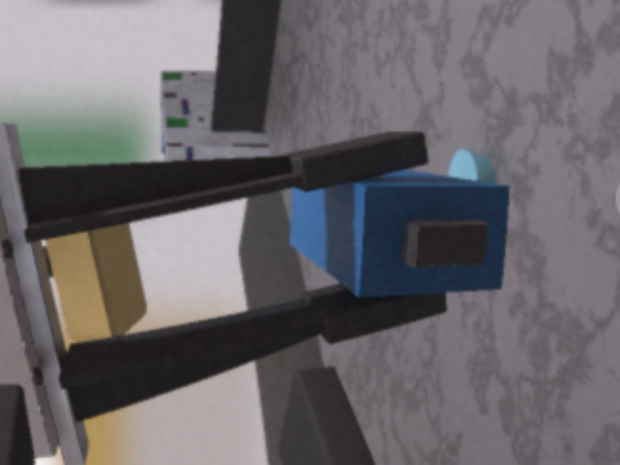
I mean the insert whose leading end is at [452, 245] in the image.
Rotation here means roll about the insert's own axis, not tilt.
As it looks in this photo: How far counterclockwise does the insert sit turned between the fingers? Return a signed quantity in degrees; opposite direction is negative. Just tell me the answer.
-12.3
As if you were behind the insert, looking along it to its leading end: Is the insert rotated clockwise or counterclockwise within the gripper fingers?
counterclockwise
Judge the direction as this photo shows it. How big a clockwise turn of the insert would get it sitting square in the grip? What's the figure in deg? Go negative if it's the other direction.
-12.3
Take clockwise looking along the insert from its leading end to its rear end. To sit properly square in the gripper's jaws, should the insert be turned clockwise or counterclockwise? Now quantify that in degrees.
12.3 degrees counterclockwise
